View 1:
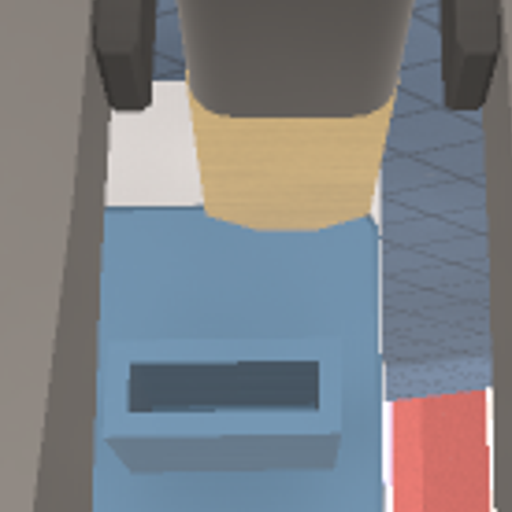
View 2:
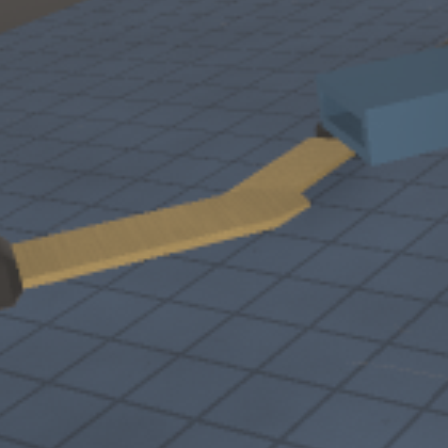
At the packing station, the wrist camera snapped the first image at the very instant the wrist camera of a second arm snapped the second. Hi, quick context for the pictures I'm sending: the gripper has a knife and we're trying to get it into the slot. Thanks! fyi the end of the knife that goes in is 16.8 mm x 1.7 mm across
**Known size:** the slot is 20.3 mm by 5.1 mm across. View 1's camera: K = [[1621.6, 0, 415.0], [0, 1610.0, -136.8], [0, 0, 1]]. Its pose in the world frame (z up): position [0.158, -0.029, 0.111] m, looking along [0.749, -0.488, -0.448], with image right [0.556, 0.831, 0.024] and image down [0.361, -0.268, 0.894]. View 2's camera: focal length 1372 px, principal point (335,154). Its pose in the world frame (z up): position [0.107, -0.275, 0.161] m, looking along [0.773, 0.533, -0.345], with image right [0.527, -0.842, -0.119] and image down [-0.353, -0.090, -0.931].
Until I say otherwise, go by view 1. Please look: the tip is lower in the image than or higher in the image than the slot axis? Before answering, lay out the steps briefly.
Tip at (287,225), slot at (224,386)
Gap along the axis ≈ 7.1 mm
Pushed straight in, it lands at (287,241)
Its miss has a component of 146.2 px up in the image
Scale that way ≈ 9.25 px/mm
Offset = 146.2 / 9.25 = 15.8 mm
Answer: Higher
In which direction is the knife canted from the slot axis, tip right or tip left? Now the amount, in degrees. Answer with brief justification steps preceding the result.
Tip at (287,225)
50 mm back along its center line: (292,75)
If it were straight, that would be at (285,72)
The difference has a component of 7.4 px right
At about 12.48 px/mm, that's 7.4 / 12.48 = 0.6 mm
Its rear end leans asin(0.6 / 50) = 1° that way, so its tip points left
Answer: Left, 1 degree
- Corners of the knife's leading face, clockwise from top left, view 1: (255,221), (319,221), (319,229), (255,229)
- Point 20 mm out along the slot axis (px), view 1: (216,353)
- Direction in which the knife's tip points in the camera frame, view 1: [-0.08, 0.44, 0.89]
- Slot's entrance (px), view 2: (342,118)
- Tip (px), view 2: (303,197)
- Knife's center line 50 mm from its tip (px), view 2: (31,262)
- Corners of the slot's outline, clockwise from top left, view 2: (321,90), (361,120), (364,148), (324,117)
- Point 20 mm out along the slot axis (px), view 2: (234,143)
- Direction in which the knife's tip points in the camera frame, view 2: [0.94, -0.22, 0.28]
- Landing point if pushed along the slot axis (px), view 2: (339,188)
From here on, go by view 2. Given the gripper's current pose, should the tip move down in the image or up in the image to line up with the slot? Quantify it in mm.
Up, 12.2 mm
